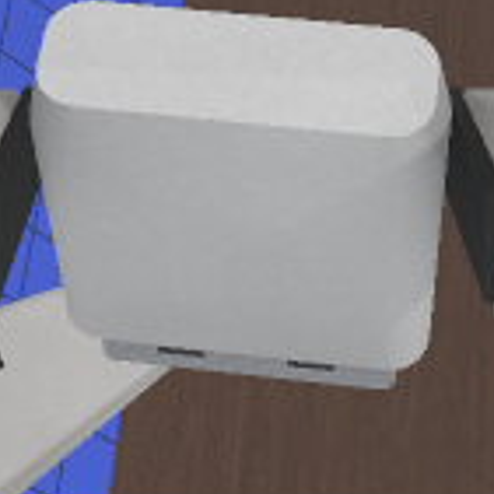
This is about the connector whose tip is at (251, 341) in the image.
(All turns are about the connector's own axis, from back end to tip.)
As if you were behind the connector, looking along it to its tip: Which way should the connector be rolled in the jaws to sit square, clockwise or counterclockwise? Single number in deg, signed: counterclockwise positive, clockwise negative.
8
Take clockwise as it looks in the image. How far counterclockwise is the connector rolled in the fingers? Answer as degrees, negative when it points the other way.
-8
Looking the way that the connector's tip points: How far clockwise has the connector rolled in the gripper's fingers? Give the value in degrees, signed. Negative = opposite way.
8
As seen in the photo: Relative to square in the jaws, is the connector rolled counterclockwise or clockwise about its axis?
Clockwise
